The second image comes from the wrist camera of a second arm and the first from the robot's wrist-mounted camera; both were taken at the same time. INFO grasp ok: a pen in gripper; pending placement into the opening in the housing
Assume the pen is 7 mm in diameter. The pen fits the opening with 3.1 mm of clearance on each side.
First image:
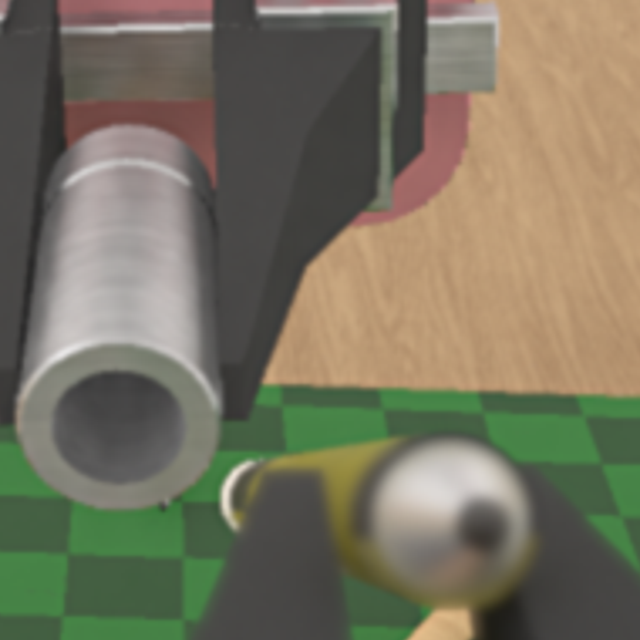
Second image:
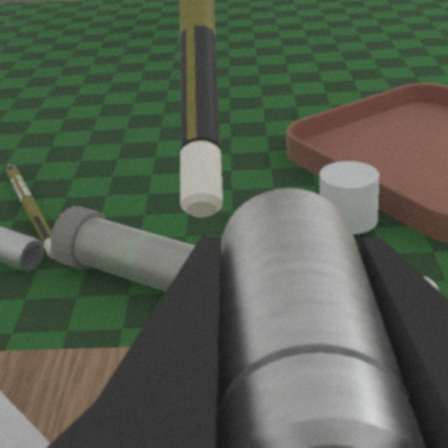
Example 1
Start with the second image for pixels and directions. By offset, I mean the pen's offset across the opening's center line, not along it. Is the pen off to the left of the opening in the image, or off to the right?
It's off to the left.

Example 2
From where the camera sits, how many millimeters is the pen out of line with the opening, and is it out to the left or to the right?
13.3 mm, to the left

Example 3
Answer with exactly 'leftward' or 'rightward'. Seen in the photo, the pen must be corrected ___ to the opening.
rightward

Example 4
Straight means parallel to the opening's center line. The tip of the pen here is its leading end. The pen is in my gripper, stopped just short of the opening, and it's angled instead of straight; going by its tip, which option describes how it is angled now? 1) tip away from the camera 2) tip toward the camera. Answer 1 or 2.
1

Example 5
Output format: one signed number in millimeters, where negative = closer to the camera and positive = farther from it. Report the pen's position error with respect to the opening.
-0.8

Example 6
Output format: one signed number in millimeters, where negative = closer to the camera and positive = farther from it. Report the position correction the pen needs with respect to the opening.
0.8

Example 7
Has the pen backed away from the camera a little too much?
No
